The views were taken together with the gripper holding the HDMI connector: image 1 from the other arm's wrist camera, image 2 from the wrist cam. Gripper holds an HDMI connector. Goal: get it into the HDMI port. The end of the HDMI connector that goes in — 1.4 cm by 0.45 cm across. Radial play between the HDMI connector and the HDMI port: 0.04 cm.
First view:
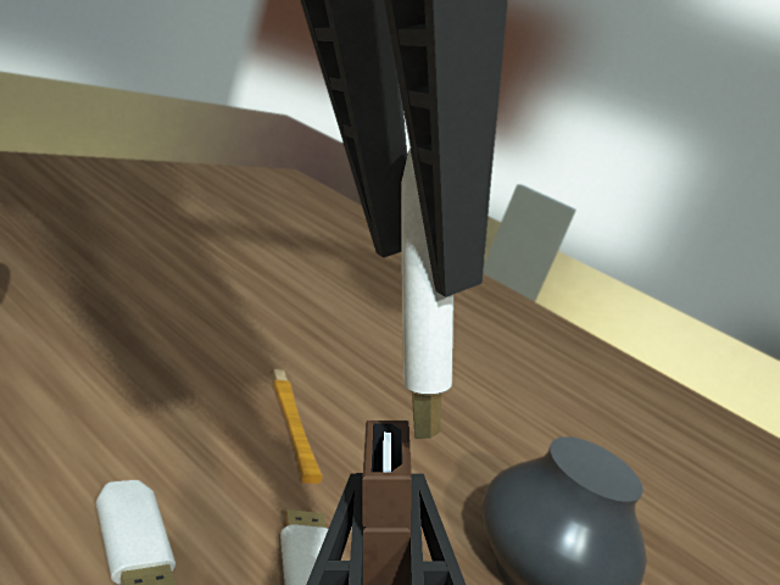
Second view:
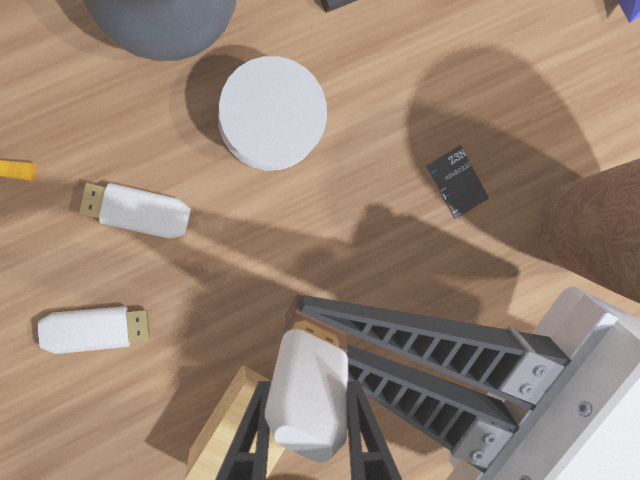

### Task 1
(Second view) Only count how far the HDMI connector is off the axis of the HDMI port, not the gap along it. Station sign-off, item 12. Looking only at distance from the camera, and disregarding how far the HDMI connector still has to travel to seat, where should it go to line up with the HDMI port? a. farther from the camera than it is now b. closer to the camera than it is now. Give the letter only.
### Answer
a
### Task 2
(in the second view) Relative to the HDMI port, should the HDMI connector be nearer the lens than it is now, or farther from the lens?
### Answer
Farther
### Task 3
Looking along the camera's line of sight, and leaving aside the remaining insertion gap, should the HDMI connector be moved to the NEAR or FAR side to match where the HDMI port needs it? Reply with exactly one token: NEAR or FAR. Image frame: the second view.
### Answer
FAR
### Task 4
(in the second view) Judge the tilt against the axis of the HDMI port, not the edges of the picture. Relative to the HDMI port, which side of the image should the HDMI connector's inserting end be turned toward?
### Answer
Left
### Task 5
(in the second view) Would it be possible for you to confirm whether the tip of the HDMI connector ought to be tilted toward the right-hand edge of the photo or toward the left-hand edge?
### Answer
It ought to be tilted toward the left-hand edge.
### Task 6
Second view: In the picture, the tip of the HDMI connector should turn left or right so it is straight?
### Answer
left
